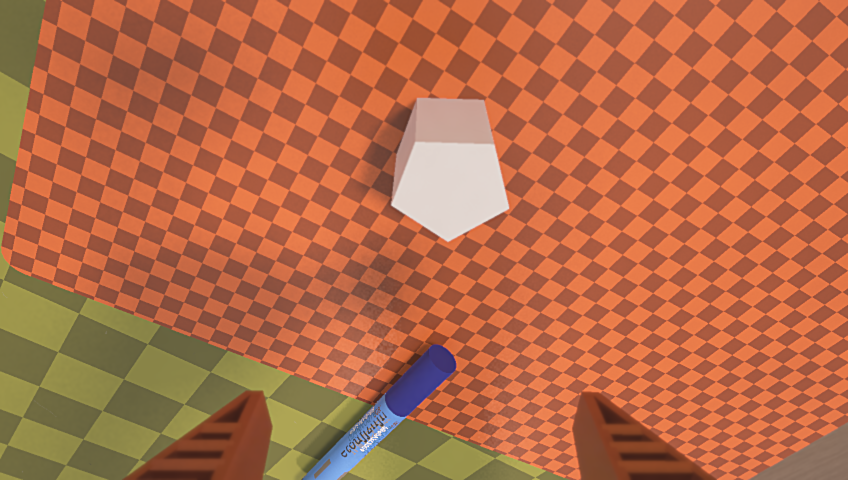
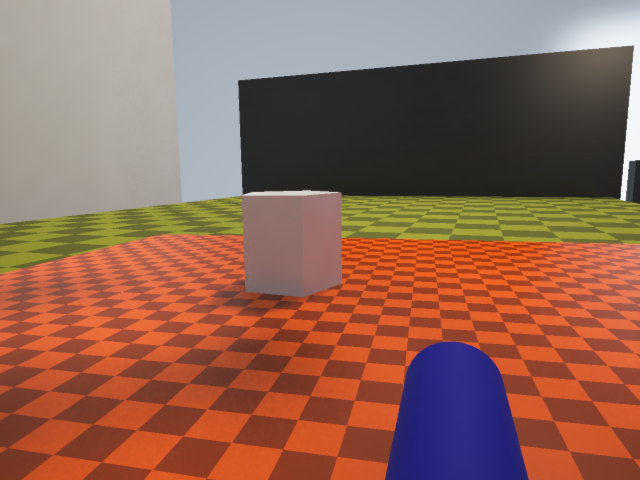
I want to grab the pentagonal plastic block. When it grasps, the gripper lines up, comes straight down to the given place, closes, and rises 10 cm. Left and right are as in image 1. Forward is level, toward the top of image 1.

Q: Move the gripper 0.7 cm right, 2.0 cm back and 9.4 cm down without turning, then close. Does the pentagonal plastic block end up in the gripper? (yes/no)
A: no

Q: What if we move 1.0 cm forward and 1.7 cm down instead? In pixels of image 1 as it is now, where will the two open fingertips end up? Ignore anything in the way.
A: (278, 318) and (567, 319)

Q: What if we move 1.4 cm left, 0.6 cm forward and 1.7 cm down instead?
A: (220, 332) and (503, 333)

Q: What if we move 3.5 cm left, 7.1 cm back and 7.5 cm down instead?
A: (255, 363) and (418, 364)

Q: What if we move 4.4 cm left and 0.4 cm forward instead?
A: (57, 396) and (371, 397)

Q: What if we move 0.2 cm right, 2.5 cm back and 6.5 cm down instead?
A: (332, 295) and (526, 296)

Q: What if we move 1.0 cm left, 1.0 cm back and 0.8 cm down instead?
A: (240, 405) and (519, 406)

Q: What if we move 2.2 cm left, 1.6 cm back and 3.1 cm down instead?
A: (224, 353) and (461, 353)
